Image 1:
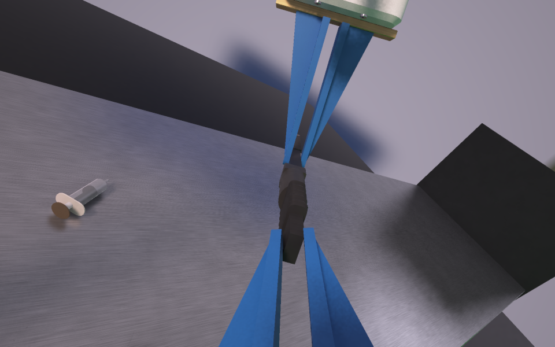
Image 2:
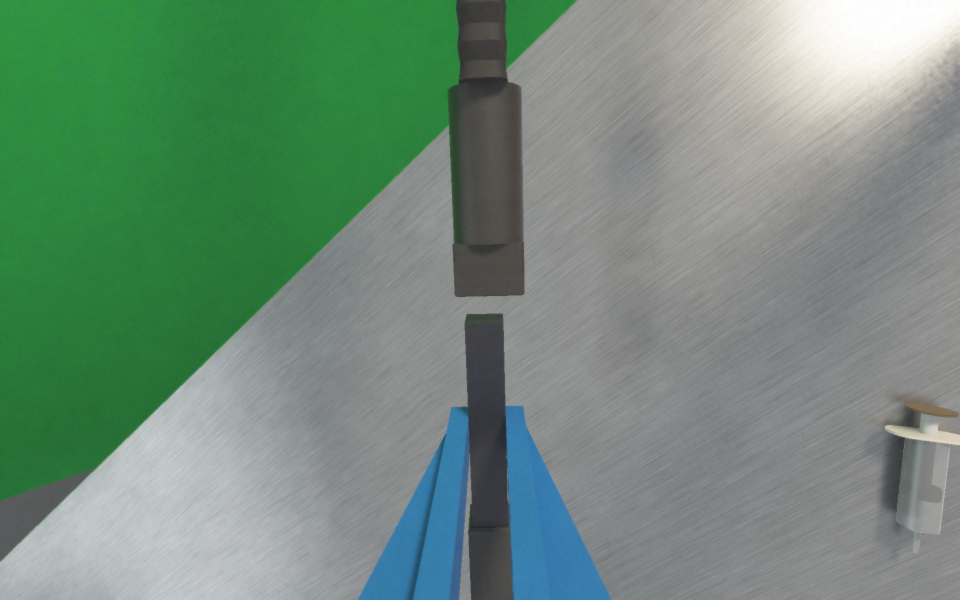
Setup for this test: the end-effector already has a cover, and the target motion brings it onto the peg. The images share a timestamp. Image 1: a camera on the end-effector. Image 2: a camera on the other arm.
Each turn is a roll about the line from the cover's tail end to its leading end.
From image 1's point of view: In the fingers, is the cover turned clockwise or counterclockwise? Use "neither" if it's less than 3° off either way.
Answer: clockwise

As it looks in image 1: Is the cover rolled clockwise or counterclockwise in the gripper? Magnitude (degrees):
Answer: 20° clockwise

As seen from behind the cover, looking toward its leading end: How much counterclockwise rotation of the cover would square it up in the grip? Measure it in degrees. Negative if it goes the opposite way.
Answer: +20

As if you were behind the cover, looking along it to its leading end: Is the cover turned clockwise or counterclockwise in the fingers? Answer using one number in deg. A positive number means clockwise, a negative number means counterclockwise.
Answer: +20
